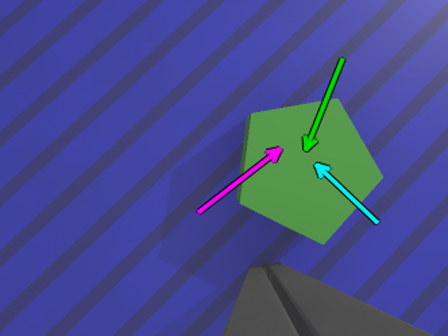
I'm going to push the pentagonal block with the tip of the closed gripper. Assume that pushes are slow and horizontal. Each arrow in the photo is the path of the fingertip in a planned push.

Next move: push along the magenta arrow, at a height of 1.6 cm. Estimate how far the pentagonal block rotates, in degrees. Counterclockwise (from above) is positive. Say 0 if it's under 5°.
-13
